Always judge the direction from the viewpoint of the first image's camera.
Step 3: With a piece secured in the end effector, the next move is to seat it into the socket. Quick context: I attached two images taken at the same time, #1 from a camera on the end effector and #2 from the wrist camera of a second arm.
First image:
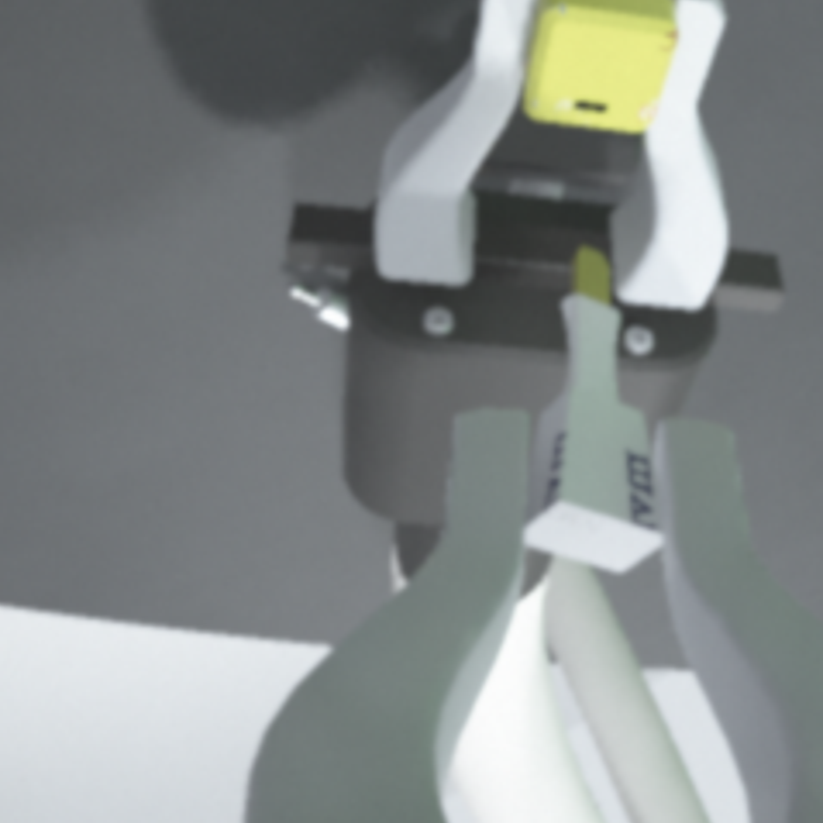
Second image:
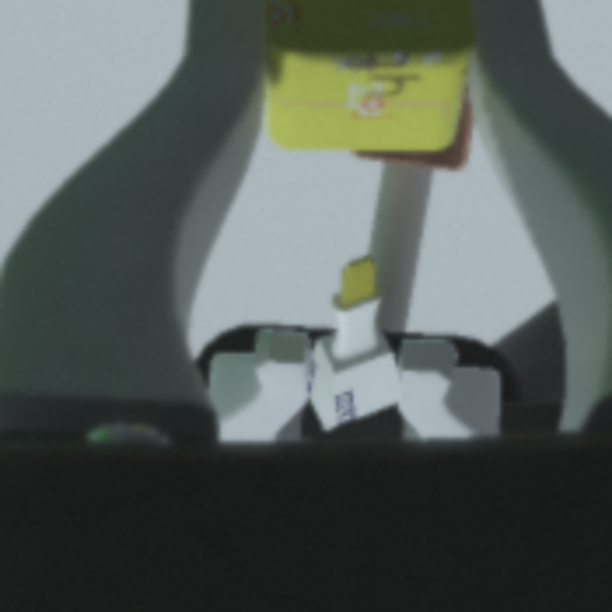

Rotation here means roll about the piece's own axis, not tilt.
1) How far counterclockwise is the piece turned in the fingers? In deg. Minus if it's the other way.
-27
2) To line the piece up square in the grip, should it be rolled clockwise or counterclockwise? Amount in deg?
Counterclockwise, 27°
